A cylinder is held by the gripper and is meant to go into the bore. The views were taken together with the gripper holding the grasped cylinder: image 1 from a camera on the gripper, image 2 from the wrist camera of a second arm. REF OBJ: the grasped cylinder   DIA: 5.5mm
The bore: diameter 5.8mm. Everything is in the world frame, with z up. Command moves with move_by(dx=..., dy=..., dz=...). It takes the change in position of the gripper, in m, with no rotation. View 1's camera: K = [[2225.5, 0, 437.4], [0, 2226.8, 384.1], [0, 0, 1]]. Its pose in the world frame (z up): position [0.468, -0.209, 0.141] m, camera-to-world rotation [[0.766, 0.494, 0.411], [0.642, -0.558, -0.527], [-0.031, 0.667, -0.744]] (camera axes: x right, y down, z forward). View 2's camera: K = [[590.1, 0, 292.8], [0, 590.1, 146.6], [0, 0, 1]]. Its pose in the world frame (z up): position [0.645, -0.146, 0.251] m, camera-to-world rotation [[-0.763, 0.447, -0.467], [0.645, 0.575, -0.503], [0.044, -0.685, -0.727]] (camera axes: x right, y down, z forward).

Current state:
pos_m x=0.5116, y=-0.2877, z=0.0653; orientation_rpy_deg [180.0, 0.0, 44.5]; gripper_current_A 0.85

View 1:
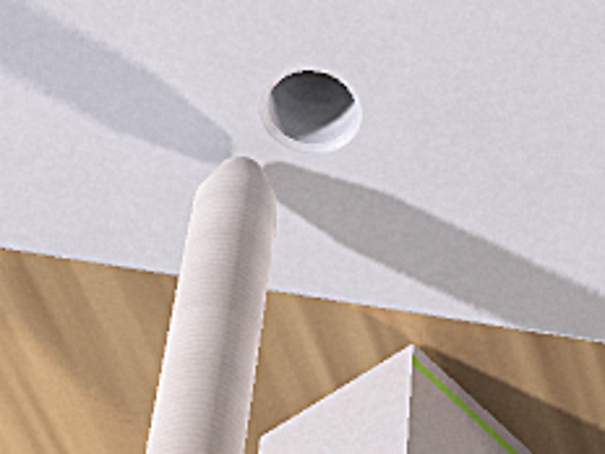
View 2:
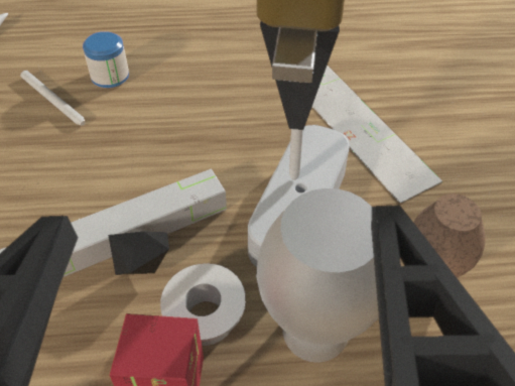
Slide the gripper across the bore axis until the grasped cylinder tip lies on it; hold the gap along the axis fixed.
move_by(dx=0.0009, dy=0.0063, dz=0.0000)
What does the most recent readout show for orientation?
[180.0, 0.0, 44.5]
